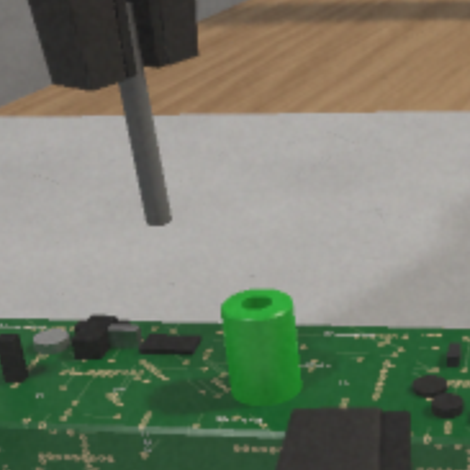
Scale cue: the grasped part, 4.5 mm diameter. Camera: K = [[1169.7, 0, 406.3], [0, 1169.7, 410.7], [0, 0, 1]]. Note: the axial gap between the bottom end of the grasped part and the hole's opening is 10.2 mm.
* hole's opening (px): [256, 302]
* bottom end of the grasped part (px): [159, 222]
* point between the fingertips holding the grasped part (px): [127, 69]
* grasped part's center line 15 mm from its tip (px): [143, 138]
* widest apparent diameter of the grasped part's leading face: 26 px
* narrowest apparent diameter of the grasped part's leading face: 9 px
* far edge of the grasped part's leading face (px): [159, 217]
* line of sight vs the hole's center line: 65°
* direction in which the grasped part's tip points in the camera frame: [0.07, 0.86, 0.51]
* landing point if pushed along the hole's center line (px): [167, 275]
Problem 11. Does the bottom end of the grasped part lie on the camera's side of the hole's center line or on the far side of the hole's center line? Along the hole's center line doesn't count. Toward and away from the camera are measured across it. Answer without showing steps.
far side
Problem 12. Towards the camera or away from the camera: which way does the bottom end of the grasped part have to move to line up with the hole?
towards
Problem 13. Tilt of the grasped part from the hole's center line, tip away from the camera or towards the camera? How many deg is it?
1° towards
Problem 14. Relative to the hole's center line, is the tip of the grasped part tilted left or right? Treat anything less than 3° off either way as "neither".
neither
